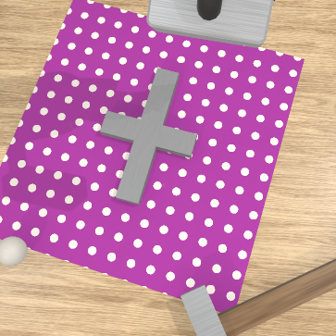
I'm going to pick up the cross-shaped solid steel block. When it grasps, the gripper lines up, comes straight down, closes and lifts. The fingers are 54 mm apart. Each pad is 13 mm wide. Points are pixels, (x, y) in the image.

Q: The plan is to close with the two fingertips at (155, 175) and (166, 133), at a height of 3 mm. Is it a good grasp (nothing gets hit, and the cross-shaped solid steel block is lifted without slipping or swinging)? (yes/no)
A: no
